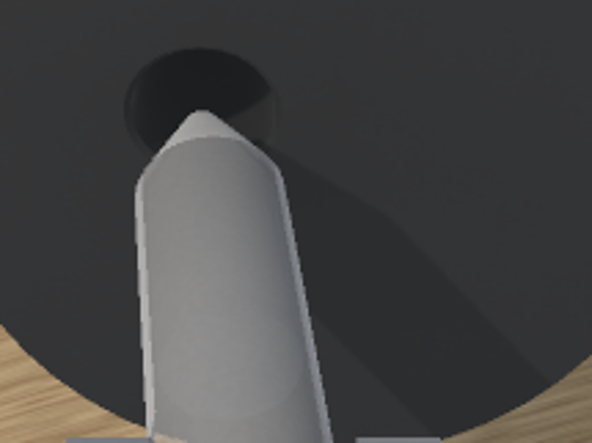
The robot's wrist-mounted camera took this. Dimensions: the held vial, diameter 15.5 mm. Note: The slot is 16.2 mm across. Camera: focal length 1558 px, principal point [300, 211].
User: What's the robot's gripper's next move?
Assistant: Swing the held vial's back end 7 degrees left, pivoting on its tip. Then push it straight in.

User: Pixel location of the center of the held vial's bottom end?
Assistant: [201, 126]

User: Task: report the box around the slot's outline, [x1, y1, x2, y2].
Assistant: [130, 52, 275, 173]

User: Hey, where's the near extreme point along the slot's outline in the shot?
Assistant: [208, 52]

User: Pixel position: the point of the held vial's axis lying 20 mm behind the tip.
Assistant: [214, 234]

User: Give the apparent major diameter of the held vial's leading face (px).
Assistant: 35

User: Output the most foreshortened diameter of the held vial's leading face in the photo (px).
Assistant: 29

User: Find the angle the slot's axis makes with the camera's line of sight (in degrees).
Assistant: 34

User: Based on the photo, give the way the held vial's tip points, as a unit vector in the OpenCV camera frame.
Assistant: [-0.12, -0.59, 0.80]

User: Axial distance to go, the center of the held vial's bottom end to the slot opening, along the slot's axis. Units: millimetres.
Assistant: 3 mm

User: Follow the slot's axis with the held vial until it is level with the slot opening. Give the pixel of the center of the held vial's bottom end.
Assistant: [202, 112]

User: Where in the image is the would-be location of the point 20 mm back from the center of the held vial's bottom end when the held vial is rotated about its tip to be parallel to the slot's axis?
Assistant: [191, 237]

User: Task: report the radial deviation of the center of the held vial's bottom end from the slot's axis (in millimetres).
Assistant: 0
